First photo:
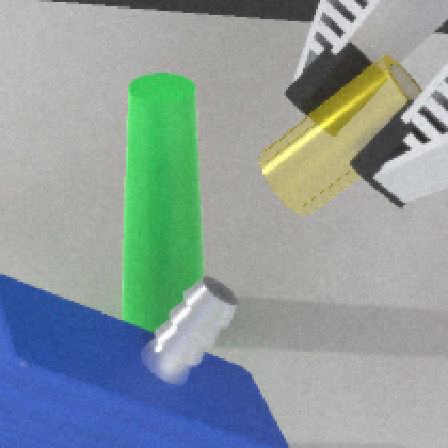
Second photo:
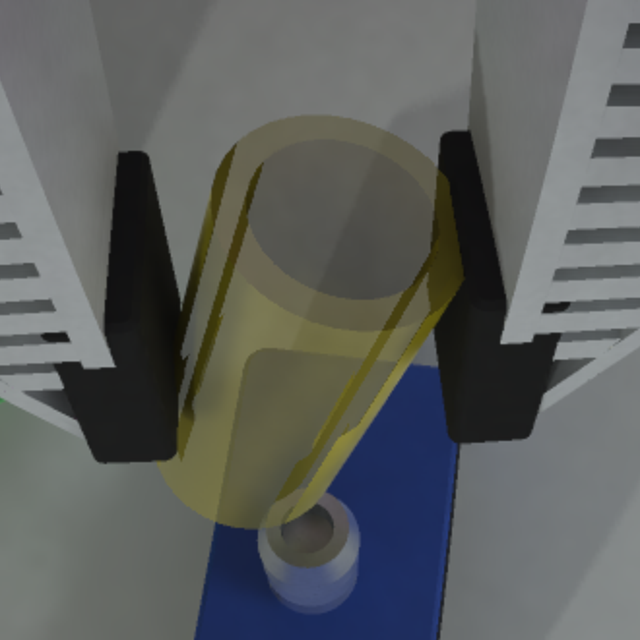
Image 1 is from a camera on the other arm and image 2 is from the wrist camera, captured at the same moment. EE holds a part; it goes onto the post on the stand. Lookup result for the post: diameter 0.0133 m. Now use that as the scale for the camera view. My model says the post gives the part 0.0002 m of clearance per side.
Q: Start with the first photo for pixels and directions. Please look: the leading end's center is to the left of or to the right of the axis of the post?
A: Left

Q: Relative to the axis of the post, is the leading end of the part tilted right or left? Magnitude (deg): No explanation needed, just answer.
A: Left, 15°

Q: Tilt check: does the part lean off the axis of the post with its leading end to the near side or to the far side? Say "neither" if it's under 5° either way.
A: Far side

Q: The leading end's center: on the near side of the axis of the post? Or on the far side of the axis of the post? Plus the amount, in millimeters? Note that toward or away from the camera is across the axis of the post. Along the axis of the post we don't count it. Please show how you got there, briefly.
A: The first photo: leading end at (284, 184), post at (220, 290)
The second photo: leading end at (245, 441), post at (307, 527)
Let g be the gap along the axis, d the offset away from the first photo's camera, and s the offset to the right in the first photo
s ≈ -2.9 mm
In the first photo it looks 29.0 mm out along the axis: 0.94 g + 0.34 d = 29.0
In the second photo it looks 9.1 mm out along the axis: 0.26 g + 0.75 d + 0.6 s = 9.1
Solving: g = 29.3 mm, d = 4.3 mm
Final answer: Far side, 4.3 mm
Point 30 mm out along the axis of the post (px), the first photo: (294, 192)
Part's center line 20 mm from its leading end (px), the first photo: (350, 133)
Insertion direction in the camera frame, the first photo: [-0.57, 0.77, 0.28]
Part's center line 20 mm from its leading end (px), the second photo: (290, 340)
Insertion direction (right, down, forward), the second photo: [0.08, 0.44, 0.90]
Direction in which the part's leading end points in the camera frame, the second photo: [-0.19, 0.51, 0.84]
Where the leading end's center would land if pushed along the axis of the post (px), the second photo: (265, 520)
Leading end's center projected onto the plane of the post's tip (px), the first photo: (214, 278)

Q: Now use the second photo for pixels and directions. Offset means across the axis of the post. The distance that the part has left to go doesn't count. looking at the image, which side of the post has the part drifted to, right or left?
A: left

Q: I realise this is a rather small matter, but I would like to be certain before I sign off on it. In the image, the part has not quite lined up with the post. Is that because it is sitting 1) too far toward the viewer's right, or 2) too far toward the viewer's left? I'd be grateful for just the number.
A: 2
